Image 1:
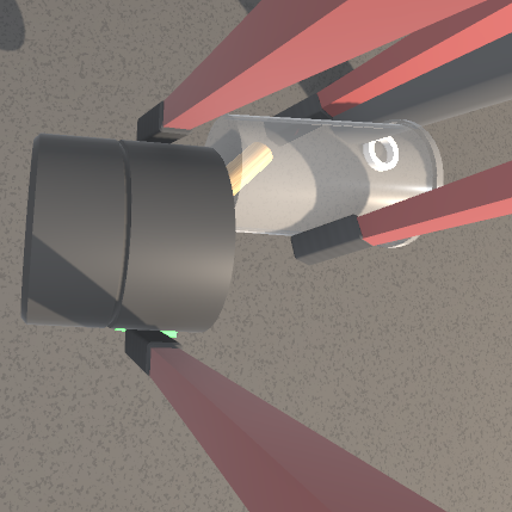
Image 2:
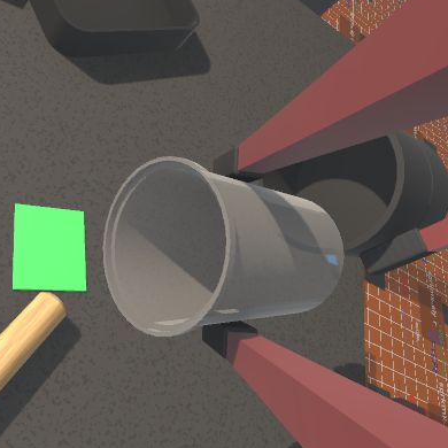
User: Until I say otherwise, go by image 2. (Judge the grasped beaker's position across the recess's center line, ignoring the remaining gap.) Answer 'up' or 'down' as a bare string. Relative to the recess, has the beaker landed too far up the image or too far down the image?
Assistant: down
